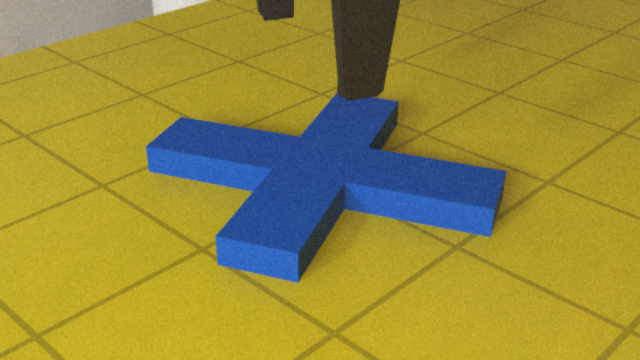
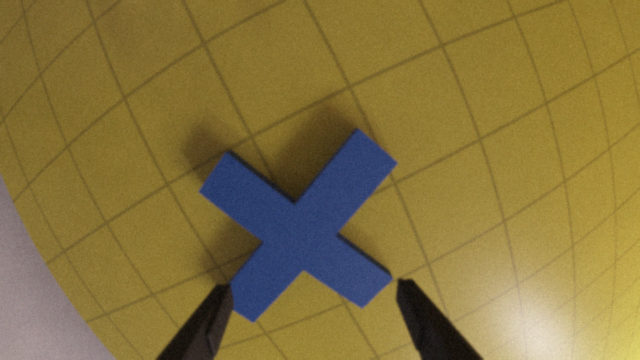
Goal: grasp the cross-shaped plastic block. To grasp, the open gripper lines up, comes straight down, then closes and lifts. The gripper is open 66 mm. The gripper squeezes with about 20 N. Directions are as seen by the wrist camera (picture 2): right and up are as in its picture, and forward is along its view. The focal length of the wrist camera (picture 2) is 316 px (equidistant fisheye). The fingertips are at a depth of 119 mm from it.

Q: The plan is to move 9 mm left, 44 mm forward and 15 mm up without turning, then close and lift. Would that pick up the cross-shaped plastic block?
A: Yes.

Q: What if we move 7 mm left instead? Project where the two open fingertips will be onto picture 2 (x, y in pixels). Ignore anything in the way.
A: (216, 292) and (379, 290)

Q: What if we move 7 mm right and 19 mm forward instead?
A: (257, 281) and (400, 275)
